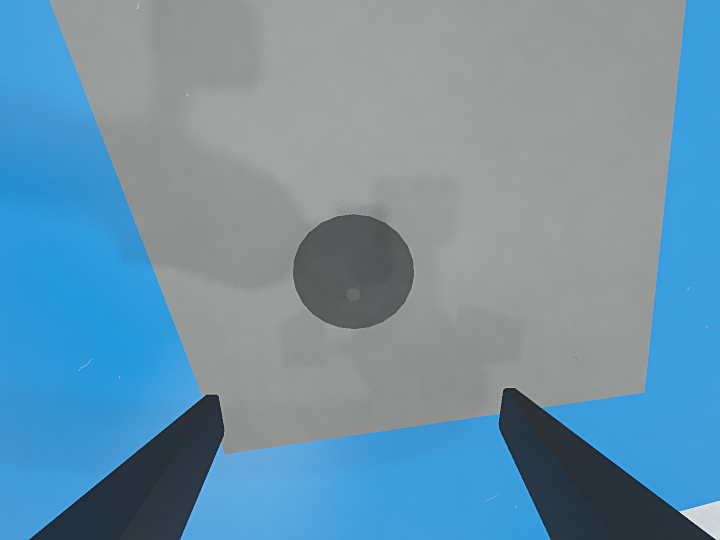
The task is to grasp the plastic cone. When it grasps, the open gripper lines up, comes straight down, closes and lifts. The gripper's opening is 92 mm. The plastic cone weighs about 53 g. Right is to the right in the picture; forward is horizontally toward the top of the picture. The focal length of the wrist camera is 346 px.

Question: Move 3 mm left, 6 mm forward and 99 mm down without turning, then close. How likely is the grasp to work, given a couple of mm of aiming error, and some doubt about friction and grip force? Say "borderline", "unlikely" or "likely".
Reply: unlikely
